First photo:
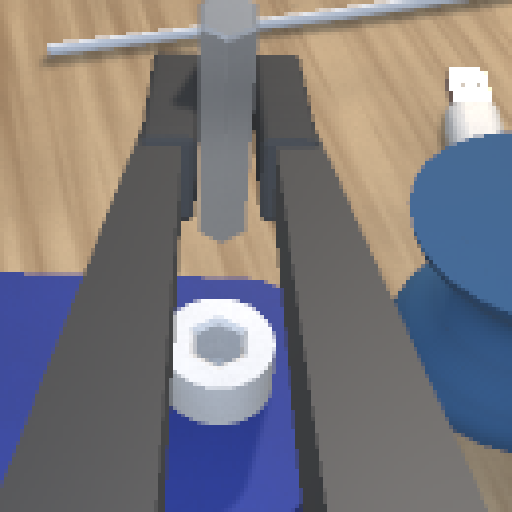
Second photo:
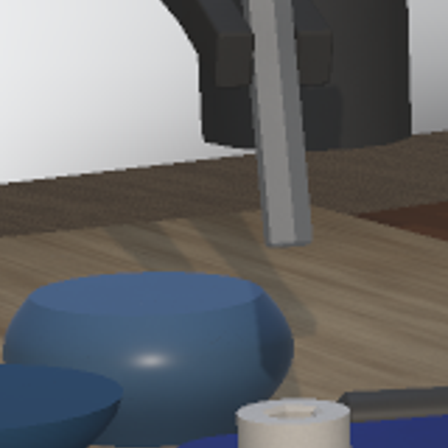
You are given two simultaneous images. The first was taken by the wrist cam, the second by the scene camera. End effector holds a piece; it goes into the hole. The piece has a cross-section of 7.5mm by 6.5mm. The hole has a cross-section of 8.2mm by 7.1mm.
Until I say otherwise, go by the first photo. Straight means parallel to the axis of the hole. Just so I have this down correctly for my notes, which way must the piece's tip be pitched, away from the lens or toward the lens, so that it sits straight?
Toward
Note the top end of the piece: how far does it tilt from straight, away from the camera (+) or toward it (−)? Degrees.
-14°
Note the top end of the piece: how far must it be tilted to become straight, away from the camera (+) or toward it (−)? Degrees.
14°
